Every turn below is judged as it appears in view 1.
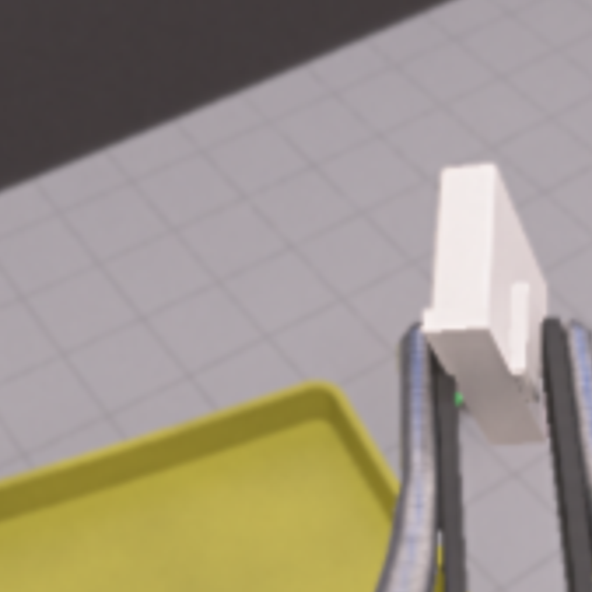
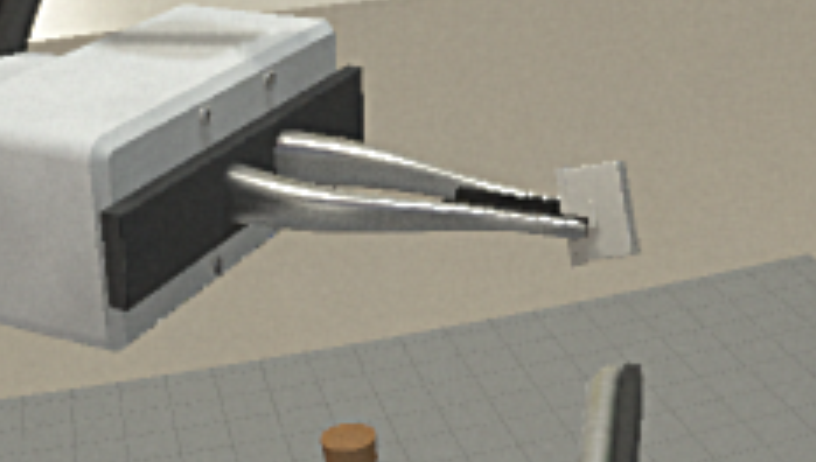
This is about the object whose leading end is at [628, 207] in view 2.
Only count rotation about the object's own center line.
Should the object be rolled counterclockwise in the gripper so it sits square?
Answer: No
